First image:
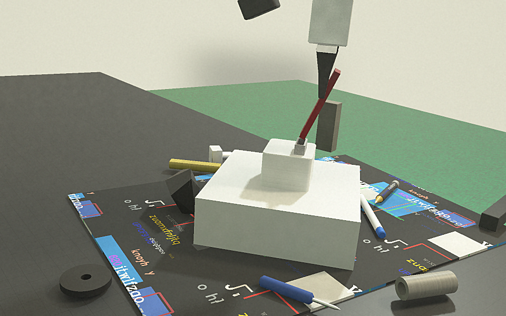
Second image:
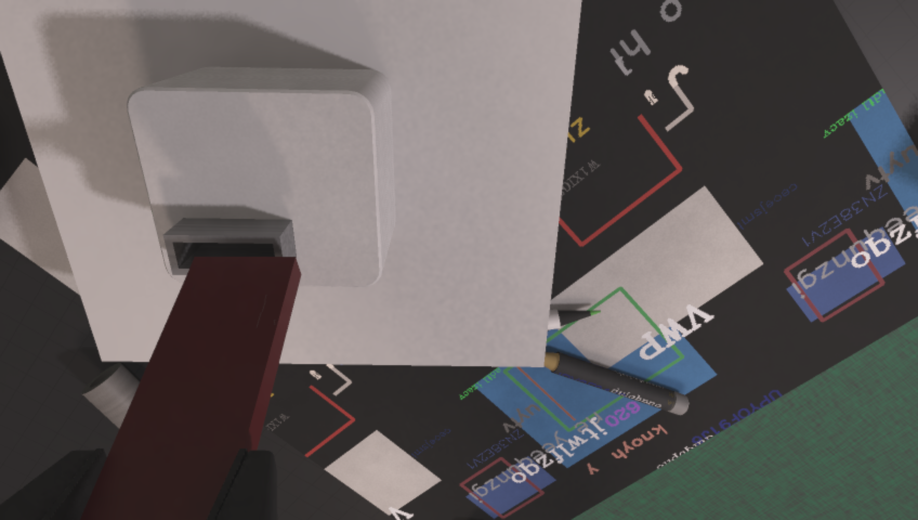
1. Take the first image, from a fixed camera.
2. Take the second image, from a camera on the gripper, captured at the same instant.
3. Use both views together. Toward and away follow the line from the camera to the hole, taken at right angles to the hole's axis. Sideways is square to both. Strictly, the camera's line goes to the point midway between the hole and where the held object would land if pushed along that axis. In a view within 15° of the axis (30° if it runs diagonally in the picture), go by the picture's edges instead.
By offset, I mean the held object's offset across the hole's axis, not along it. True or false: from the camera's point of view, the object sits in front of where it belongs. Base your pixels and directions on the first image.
False
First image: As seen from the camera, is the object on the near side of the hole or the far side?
far
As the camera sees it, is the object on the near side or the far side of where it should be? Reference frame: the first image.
the far side
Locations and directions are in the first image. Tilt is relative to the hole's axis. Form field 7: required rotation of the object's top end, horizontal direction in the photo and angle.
Left, 21°
